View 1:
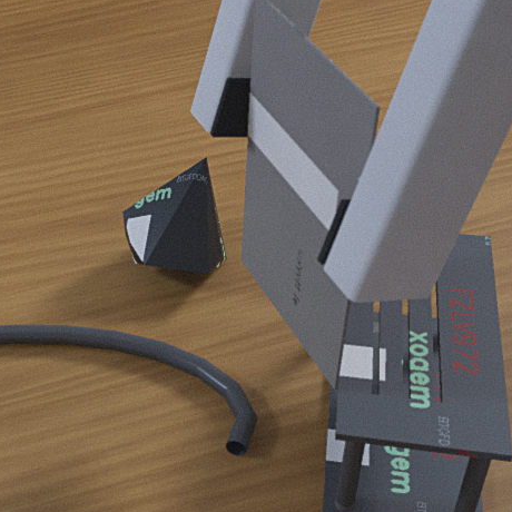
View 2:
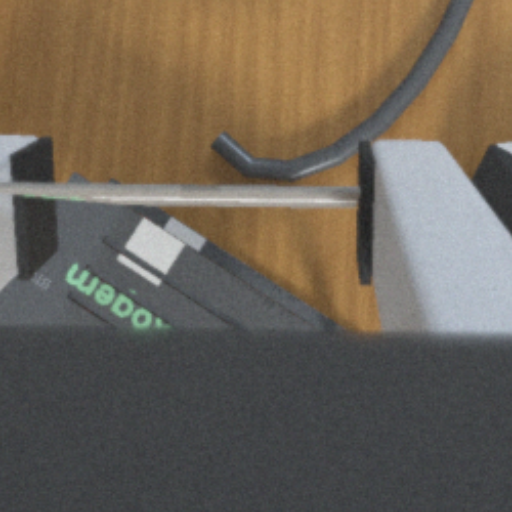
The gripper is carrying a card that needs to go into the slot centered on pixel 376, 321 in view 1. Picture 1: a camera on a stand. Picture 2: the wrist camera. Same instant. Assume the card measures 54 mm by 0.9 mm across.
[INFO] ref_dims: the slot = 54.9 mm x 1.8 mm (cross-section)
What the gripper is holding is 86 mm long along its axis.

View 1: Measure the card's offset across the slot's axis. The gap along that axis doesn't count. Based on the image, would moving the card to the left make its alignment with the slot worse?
Yes
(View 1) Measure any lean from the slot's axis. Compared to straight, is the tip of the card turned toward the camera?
No
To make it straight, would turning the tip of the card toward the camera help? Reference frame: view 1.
Yes
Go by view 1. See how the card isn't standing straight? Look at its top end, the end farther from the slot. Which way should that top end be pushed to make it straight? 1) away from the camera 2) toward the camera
1
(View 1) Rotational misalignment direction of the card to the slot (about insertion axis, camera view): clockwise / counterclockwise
counterclockwise
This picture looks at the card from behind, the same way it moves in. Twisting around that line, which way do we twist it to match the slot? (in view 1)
Clockwise.
